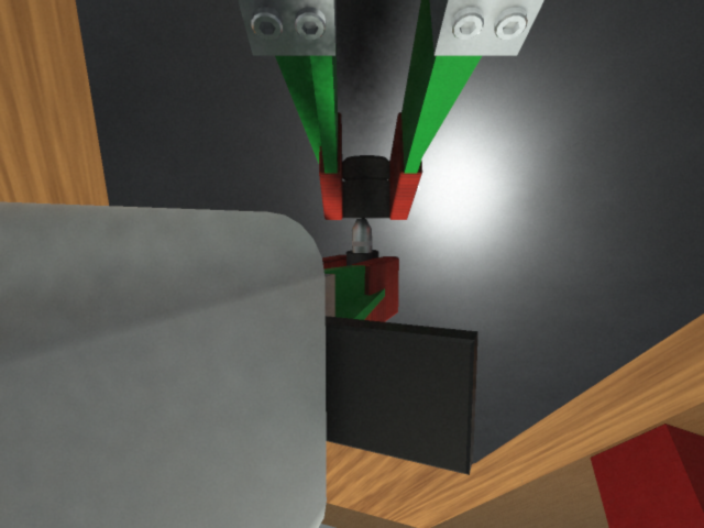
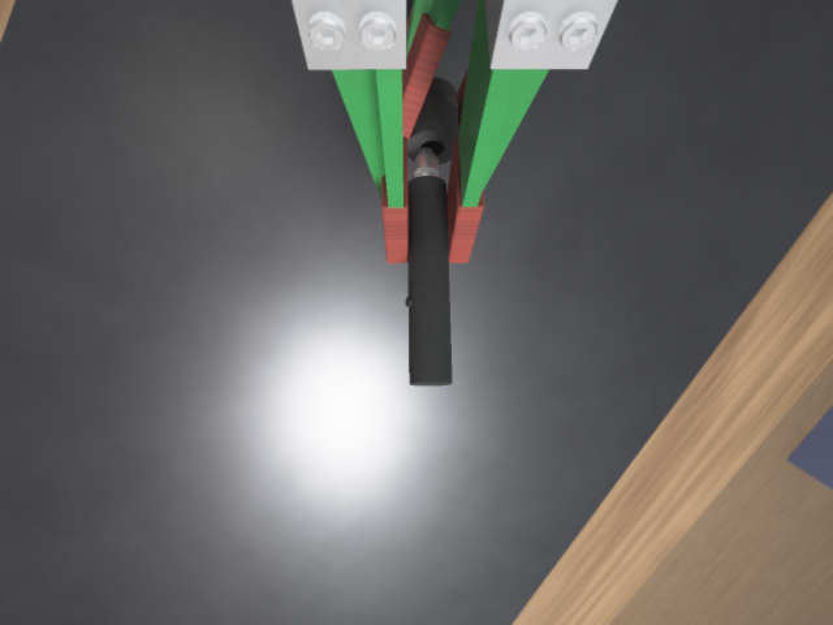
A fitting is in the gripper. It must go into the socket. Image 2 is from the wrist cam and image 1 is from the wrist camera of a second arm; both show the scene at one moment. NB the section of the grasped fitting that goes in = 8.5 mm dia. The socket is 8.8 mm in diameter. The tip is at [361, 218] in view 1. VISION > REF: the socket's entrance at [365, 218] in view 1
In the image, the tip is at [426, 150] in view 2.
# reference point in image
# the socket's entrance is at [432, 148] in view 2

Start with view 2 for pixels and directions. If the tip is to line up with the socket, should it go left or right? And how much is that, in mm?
2 mm right
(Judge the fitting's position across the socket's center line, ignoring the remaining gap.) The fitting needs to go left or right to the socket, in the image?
Right
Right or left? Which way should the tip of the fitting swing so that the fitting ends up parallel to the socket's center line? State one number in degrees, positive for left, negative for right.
0
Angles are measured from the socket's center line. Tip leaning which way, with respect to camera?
Toward the camera.
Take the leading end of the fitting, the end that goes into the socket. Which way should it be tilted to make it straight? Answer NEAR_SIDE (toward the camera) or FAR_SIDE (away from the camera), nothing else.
FAR_SIDE
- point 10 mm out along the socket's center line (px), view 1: [365, 242]
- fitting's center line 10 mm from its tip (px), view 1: [362, 242]
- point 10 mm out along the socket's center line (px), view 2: [433, 172]
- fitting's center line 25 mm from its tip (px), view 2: [427, 215]
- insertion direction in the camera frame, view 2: [-0.01, -0.95, 0.32]
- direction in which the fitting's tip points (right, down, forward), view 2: [-0.01, -0.97, 0.23]
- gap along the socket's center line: 0 mm
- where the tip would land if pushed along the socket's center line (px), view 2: [426, 150]
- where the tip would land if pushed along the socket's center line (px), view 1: [361, 218]
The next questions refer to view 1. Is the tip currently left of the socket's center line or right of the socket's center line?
left
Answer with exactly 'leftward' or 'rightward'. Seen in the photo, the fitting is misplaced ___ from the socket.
leftward
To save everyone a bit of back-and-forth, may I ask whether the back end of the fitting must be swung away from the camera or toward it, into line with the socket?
Toward
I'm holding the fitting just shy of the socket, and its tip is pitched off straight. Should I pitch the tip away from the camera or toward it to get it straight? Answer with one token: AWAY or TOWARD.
AWAY
